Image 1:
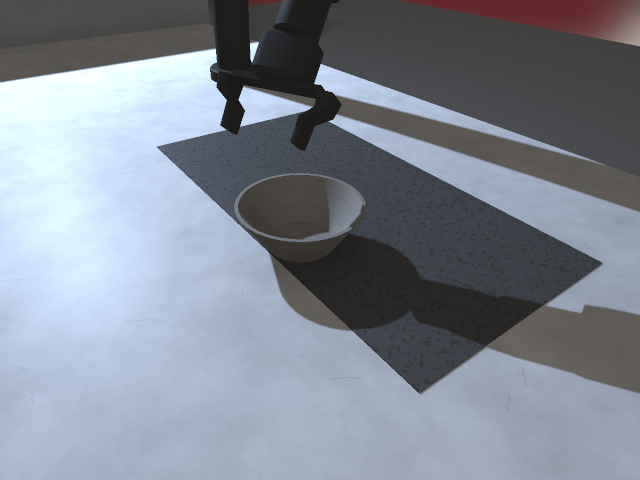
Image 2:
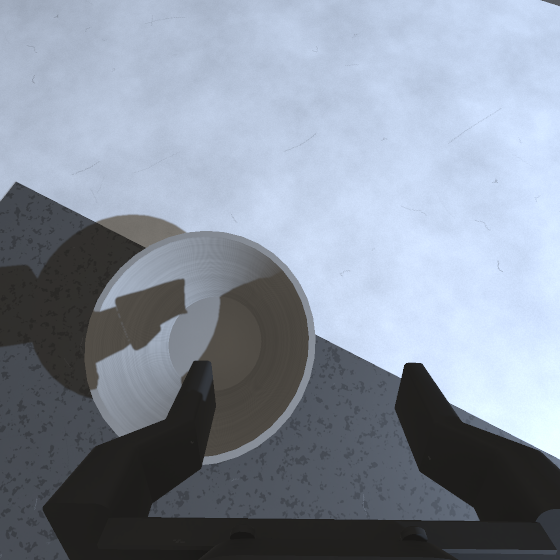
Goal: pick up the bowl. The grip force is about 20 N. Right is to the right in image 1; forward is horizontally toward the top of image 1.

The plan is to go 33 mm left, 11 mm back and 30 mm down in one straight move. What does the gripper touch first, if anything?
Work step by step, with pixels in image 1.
Path of the gripper's tip: (262, 138) to (227, 171)
Height above the table: 89 mm to 59 mm
Nothing is in the way.
Answer: Nothing
